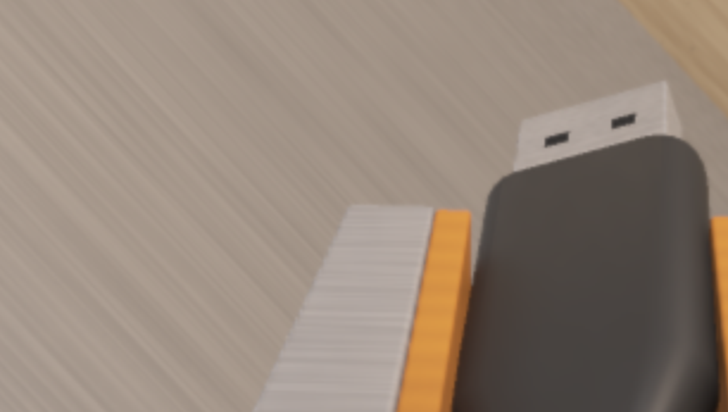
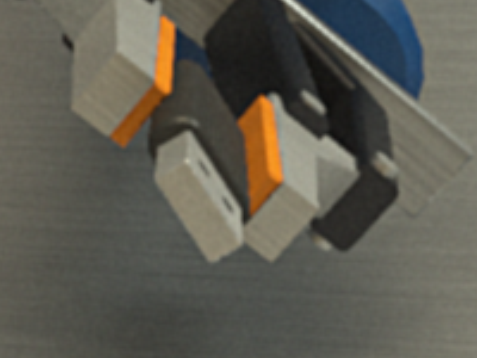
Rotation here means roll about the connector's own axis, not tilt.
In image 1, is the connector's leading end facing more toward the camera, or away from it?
Away
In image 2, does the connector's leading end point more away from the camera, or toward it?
Toward
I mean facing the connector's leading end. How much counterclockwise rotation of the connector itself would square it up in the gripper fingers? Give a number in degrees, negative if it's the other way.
19
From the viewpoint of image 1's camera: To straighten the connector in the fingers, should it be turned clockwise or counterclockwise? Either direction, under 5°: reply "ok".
Clockwise
